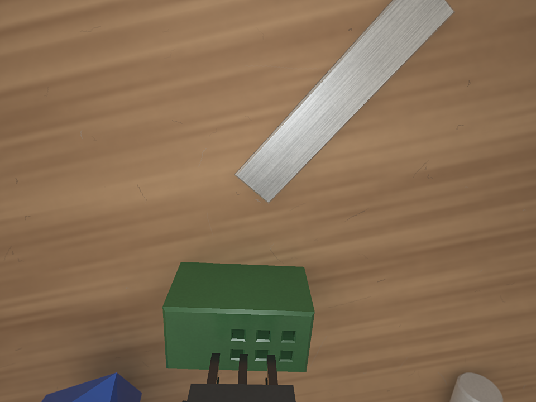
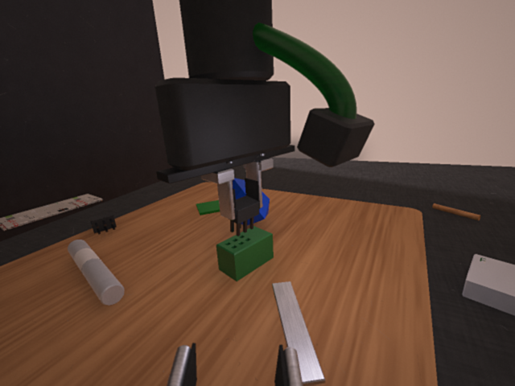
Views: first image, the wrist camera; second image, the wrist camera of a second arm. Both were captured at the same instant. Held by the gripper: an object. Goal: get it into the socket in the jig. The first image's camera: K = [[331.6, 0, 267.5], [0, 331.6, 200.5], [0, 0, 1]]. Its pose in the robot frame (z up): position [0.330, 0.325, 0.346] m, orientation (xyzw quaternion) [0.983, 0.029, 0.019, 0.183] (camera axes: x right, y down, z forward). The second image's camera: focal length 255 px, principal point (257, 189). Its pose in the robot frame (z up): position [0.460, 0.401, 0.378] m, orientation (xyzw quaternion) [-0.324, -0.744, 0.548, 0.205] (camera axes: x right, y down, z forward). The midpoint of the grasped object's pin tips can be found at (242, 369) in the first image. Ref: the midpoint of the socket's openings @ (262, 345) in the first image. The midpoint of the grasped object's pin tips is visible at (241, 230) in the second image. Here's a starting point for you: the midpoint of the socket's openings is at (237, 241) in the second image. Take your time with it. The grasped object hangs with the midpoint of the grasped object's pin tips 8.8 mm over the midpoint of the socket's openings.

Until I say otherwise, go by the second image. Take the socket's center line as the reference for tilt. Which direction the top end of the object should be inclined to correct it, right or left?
It should be inclined to the left.

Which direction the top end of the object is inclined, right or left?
It is inclined to the right.

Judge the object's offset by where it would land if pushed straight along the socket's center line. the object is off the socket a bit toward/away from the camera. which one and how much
away, 4.0 mm

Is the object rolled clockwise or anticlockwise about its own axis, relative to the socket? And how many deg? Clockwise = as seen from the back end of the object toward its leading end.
0°

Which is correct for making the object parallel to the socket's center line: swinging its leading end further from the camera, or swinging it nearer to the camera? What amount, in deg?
6° nearer
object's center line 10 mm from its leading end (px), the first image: (241, 396)
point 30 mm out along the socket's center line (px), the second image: (235, 210)
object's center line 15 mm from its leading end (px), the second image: (242, 215)
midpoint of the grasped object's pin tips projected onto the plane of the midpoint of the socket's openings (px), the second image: (242, 238)
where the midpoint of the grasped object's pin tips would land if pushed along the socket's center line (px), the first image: (244, 346)
